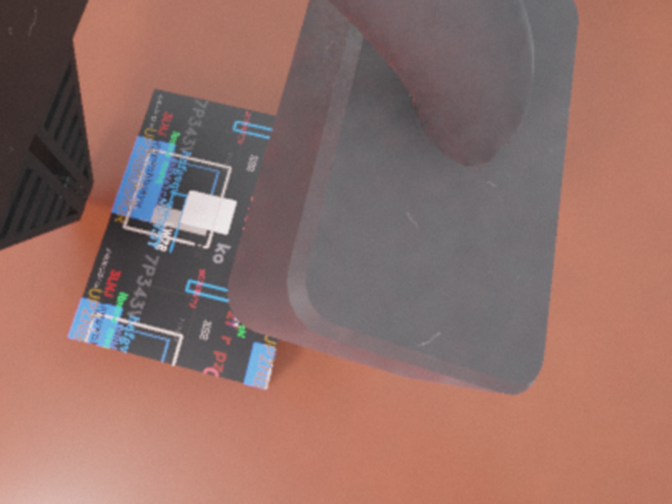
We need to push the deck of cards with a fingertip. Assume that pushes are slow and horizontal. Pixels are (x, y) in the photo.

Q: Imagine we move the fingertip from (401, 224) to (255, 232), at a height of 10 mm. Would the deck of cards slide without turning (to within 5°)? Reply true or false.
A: true
